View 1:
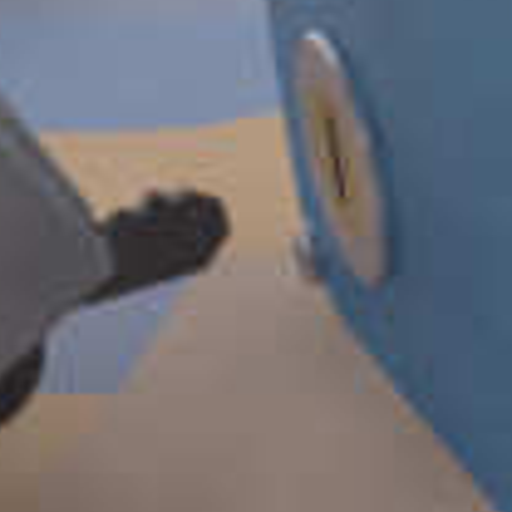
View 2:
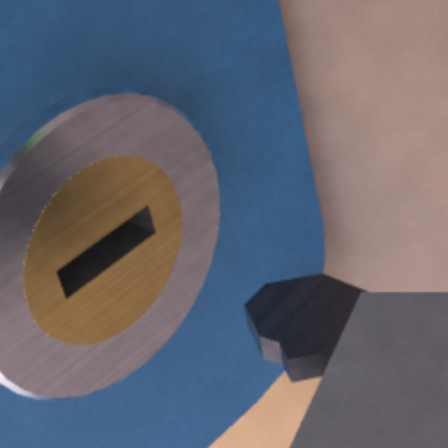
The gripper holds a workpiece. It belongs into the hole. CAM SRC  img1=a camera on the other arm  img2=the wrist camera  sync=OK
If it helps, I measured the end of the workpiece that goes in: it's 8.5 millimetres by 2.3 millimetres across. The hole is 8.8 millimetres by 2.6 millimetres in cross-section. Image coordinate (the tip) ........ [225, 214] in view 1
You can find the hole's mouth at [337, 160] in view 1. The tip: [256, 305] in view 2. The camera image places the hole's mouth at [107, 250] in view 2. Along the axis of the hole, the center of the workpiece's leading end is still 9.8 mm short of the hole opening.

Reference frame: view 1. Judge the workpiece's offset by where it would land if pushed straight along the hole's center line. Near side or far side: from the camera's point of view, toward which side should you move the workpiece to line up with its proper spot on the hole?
Near side
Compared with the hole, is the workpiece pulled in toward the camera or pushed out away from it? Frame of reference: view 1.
Pushed out
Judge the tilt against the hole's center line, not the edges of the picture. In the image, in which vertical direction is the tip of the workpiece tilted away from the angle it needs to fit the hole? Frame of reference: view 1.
Up
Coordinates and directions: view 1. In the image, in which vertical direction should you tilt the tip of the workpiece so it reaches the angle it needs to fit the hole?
Down
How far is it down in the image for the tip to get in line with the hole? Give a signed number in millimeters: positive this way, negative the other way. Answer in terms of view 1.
-2.2
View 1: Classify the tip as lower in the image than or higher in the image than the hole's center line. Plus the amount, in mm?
Lower, 2.2 mm
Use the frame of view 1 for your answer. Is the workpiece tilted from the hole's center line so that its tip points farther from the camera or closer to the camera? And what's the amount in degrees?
Closer, 6°
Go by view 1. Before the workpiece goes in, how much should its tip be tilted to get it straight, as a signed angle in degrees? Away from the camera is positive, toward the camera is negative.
+6°
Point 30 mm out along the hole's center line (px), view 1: [5, 244]
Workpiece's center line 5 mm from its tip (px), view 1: [171, 230]
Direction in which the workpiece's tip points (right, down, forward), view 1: [0.93, -0.28, 0.25]
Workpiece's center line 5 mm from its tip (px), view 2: [312, 329]
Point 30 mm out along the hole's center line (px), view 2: [438, 398]
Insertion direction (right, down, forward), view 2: [-0.83, -0.28, 0.49]
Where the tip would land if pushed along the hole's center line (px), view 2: [163, 264]
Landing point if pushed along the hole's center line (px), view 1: [329, 187]
